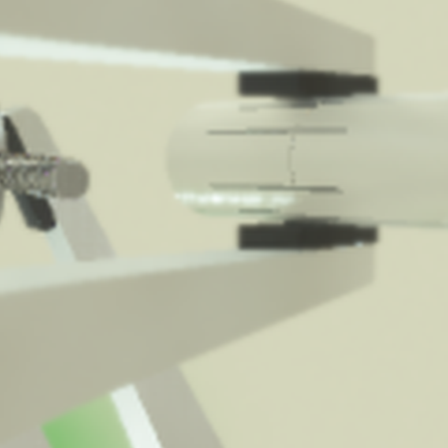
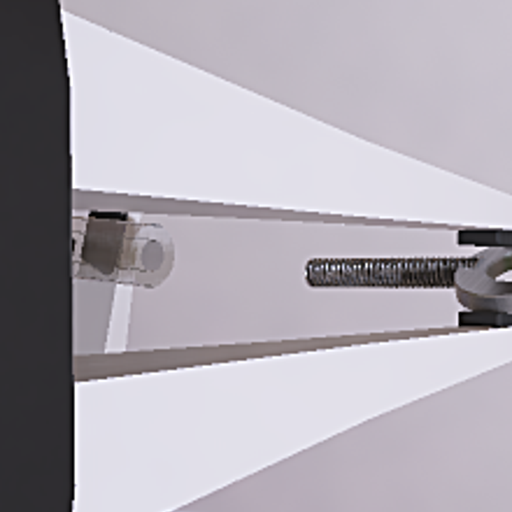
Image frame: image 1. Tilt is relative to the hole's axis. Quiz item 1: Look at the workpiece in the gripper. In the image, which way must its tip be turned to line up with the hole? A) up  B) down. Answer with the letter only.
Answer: A
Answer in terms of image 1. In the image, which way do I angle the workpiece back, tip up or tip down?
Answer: Tip up
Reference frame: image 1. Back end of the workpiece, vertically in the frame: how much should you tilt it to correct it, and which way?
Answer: 2°, down
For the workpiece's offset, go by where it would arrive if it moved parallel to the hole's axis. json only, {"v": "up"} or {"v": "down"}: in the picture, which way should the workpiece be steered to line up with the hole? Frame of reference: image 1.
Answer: {"v": "up"}
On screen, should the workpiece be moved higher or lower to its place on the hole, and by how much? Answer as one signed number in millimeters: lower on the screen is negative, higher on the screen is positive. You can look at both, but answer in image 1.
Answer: +2.7 mm
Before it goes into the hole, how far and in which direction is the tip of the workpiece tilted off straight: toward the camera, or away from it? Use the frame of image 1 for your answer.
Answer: 5° toward the camera
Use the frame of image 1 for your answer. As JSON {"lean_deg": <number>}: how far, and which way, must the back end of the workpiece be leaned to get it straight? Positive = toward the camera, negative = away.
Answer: {"lean_deg": 5}
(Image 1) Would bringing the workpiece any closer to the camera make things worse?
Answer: No
